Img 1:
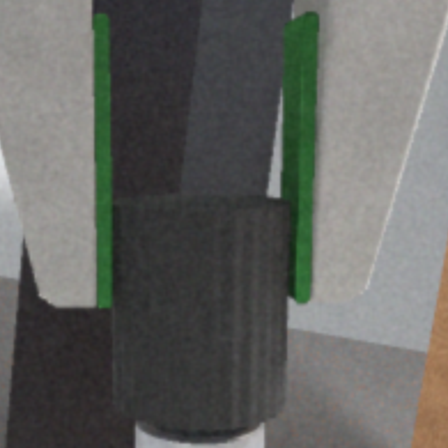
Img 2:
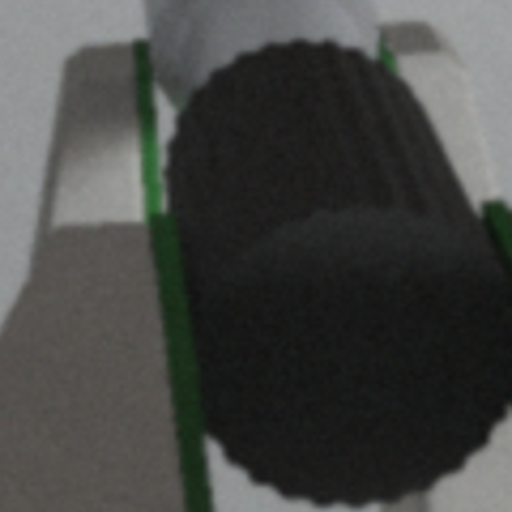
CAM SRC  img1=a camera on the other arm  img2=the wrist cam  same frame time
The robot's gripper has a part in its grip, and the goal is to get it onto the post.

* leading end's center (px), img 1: (198,400)
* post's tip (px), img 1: (199,418)
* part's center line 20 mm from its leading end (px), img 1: (199,227)
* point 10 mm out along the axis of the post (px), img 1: (200,334)
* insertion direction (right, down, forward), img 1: [0.01, 0.98, 0.21]
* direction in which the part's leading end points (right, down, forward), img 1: [0.01, 0.98, 0.21]
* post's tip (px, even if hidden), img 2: (298,153)
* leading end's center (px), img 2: (300,166)
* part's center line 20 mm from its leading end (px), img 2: (349,331)
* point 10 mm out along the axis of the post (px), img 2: (319,225)
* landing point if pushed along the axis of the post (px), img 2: (296,152)
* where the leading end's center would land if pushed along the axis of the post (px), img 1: (198,418)
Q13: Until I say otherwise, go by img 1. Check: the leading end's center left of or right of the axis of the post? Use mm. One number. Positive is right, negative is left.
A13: -0.1
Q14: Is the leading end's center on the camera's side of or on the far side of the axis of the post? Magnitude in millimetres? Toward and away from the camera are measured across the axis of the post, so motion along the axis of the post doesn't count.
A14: 0.0 mm
